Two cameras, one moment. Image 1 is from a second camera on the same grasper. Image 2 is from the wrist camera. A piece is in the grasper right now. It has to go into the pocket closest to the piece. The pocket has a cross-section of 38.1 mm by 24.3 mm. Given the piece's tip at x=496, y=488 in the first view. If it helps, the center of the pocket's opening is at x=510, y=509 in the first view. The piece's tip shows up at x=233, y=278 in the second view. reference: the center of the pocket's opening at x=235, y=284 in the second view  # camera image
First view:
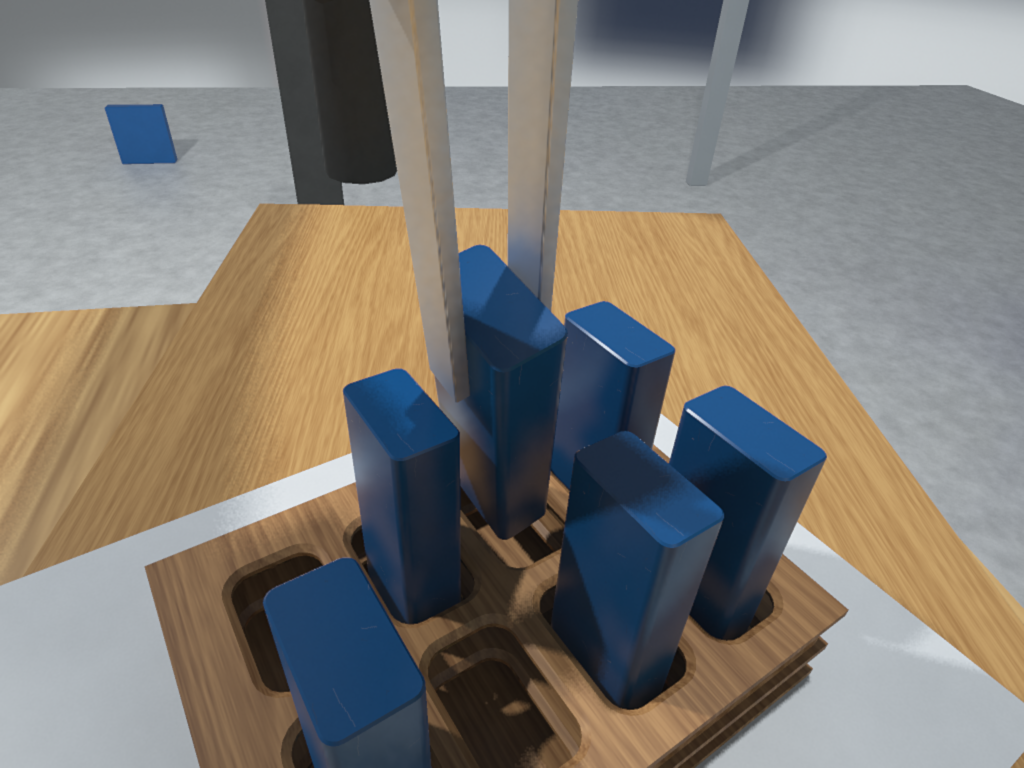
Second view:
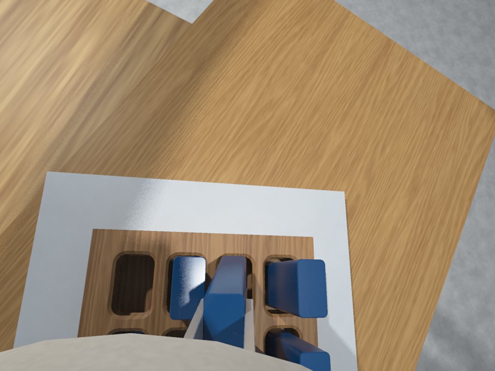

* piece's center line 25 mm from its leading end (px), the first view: x=495, y=447
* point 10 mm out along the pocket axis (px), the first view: x=511, y=486
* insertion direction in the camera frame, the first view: [-0.04, 0.79, 0.61]
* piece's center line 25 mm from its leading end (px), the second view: x=231, y=289
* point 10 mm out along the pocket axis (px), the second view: x=238, y=285
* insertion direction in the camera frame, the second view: [-0.21, 0.26, 0.94]
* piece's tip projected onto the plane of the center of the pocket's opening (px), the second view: x=231, y=278
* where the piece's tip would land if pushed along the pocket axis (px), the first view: x=495, y=504

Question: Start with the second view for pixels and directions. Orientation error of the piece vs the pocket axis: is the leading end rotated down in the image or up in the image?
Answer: up

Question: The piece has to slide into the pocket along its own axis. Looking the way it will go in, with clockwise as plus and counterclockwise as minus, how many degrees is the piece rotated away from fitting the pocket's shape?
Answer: -1.8°

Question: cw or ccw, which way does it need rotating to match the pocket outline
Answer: cw

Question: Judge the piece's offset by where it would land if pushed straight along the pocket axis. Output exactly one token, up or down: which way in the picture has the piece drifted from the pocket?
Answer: up

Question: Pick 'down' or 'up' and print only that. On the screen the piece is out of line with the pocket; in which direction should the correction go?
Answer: down

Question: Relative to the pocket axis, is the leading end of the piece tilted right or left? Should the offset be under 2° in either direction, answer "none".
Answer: right

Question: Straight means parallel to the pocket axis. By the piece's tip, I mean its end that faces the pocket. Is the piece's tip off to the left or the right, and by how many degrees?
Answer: The right, 11.8°

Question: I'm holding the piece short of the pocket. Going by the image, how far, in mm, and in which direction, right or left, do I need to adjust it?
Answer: 2.6 mm, right

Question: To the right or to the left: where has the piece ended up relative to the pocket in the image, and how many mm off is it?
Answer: To the left, 2.6 mm

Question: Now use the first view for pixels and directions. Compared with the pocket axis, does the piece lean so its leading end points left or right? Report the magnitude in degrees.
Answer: 1.5° right
